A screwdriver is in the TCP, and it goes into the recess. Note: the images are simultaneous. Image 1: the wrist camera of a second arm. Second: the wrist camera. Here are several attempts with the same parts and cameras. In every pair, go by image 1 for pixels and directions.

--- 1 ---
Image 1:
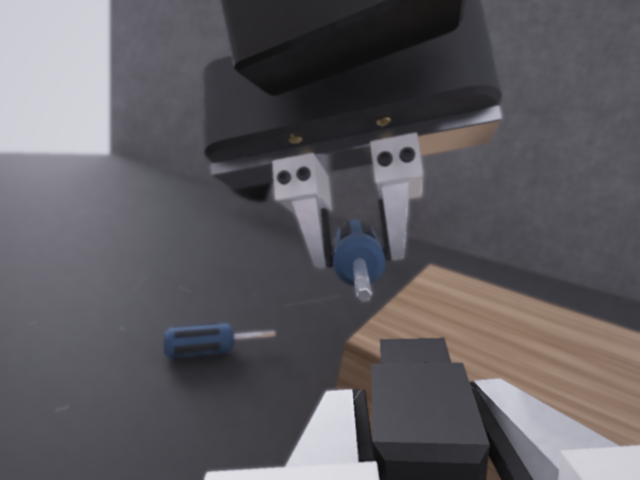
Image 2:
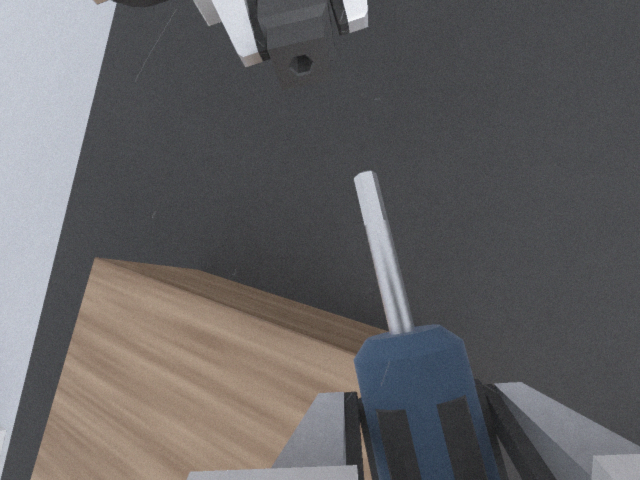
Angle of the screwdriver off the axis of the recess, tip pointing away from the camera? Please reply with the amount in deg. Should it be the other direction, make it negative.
-12.4
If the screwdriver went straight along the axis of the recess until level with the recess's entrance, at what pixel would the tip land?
[362, 373]

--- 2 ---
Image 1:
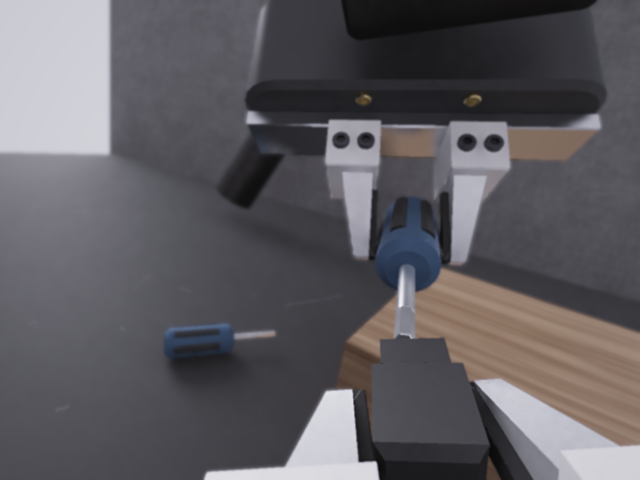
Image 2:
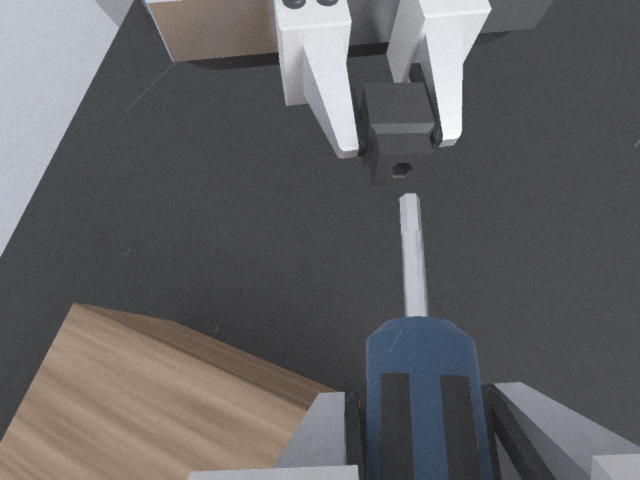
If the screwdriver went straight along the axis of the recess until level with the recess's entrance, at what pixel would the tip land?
[407, 365]

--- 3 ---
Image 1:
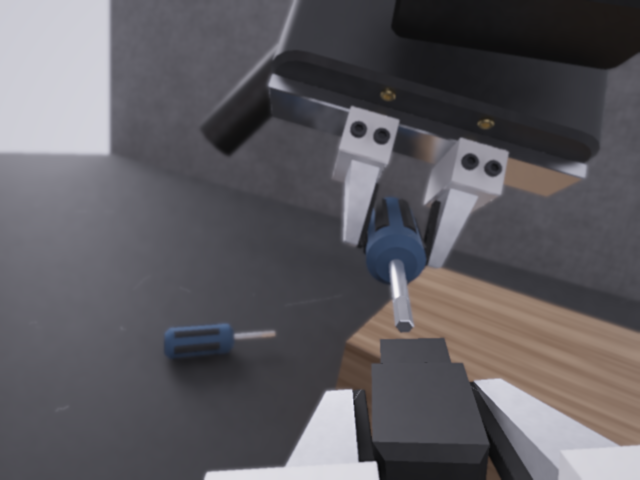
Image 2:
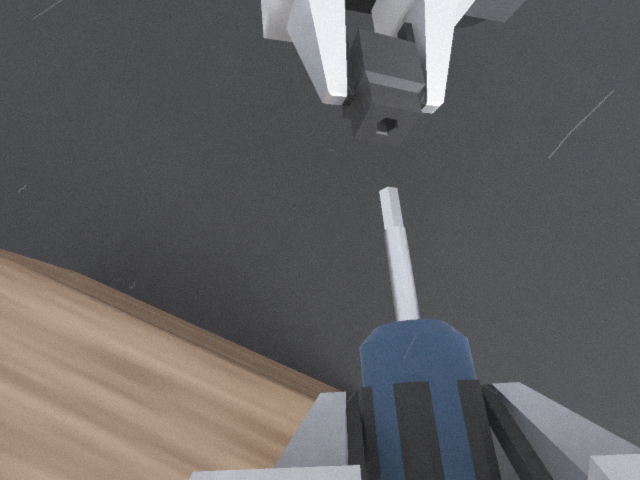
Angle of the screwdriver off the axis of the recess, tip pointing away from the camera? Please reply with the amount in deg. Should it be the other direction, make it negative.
0.0
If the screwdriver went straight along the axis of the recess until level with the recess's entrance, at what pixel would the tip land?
[411, 375]

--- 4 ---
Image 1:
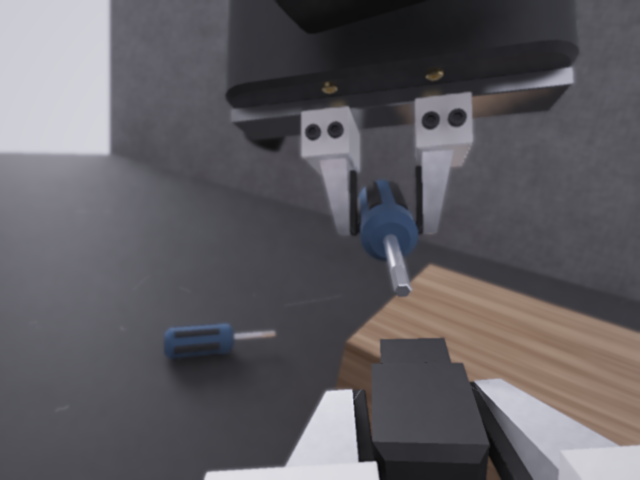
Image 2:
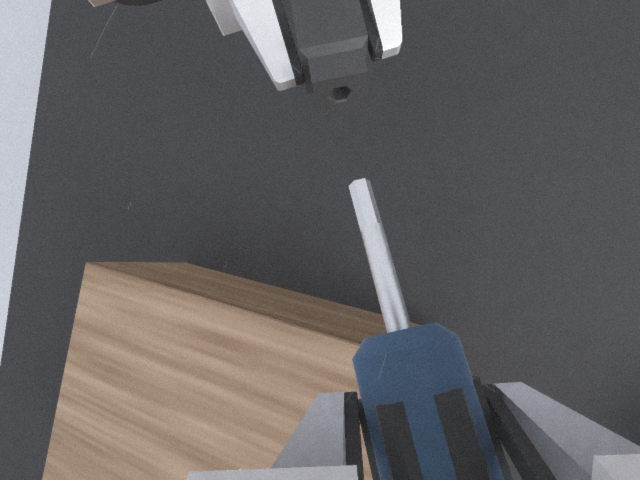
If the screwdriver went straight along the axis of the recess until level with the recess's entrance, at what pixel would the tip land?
[413, 356]
